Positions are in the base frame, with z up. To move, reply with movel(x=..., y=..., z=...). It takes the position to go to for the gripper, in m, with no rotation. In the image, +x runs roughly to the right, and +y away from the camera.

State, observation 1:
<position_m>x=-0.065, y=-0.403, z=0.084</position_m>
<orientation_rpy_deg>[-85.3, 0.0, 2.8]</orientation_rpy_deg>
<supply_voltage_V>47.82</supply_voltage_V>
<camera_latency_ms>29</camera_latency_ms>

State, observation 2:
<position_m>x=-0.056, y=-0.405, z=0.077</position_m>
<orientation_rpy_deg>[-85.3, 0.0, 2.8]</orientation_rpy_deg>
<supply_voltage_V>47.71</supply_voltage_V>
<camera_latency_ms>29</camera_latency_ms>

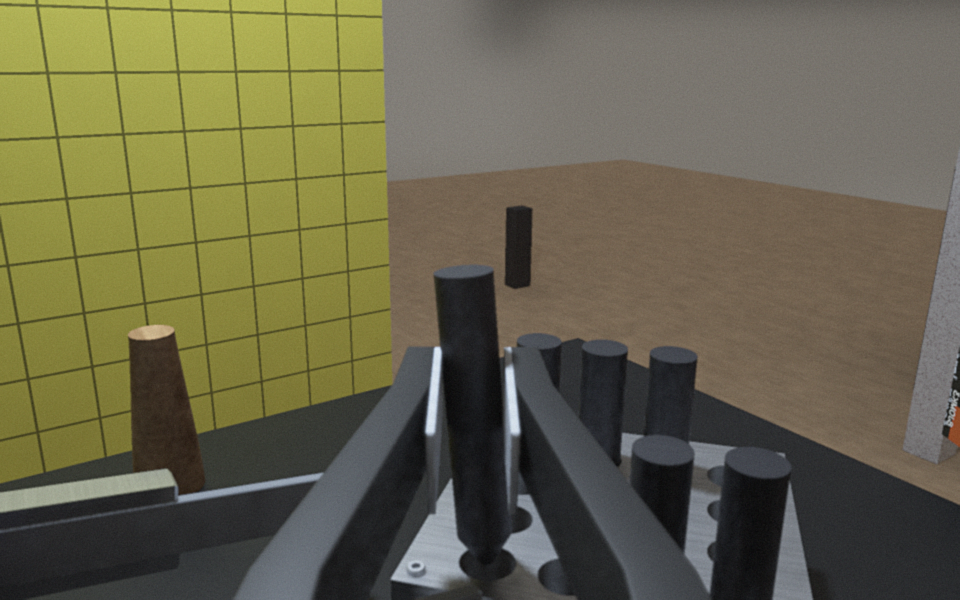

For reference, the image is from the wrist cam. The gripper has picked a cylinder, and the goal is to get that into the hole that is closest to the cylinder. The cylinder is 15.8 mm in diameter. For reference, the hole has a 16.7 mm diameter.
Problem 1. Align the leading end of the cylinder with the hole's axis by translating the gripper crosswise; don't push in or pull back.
movel(x=-0.056, y=-0.405, z=0.077)
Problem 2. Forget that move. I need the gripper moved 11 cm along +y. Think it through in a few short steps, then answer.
Now at x=-0.056, y=-0.405, z=0.077
Move by x=0.000, y=0.110, z=0.000
x: -0.056 + 0.000 = -0.056
y: -0.405 + 0.110 = -0.295
z: 0.077 + 0.000 = 0.077
=> movel(x=-0.056, y=-0.295, z=0.077)
